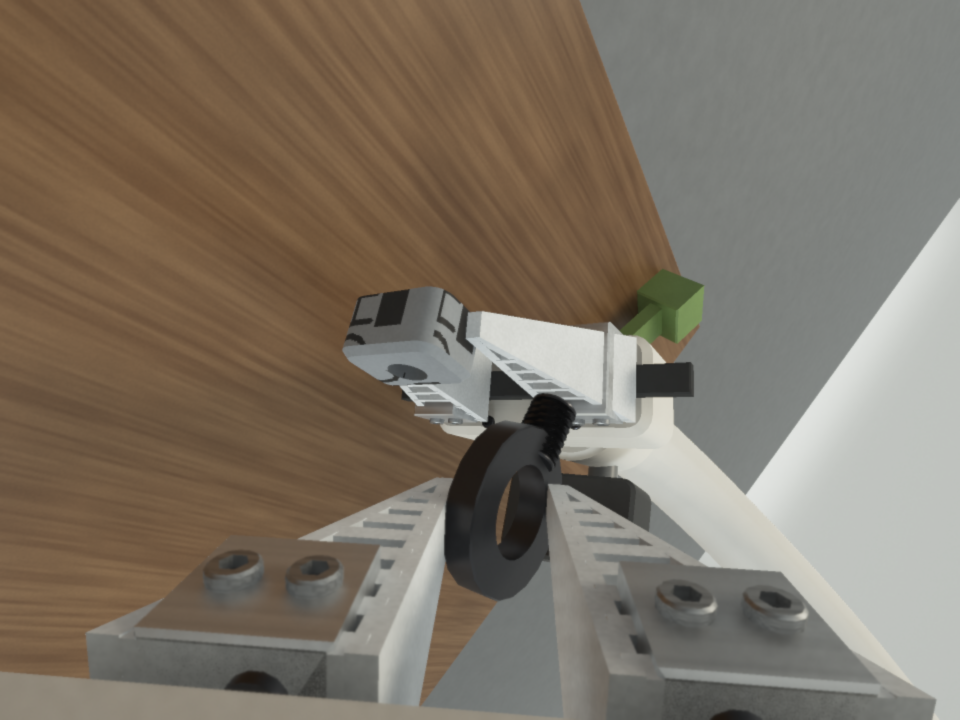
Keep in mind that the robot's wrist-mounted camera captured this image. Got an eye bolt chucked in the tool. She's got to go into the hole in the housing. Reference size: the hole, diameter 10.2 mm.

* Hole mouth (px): (407, 372)
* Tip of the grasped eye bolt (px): (554, 406)
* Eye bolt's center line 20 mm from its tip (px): (517, 490)
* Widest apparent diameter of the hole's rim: 41 px
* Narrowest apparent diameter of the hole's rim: 14 px
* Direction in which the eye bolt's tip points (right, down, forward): [0.43, -0.77, 0.48]
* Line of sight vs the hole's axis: 70.0 deg
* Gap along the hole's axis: 9 mm
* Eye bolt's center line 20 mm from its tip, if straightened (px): (542, 502)
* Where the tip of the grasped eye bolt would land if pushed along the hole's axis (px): (559, 368)
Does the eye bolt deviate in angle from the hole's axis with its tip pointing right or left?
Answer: Right
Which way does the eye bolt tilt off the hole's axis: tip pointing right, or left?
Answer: Right
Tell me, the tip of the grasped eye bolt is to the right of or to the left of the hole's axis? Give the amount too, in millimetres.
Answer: 34 mm right
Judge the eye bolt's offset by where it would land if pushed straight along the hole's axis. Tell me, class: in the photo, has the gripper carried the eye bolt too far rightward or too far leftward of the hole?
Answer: It has carried it too far rightward.
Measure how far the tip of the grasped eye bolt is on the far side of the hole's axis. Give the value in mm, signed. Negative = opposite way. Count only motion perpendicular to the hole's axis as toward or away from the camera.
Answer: -20
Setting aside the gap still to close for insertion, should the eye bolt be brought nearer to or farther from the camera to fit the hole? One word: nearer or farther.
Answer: farther
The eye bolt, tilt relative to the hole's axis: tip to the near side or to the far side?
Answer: Far side
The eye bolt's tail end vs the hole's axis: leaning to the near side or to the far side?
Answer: Near side
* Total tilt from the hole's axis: 17.8 deg
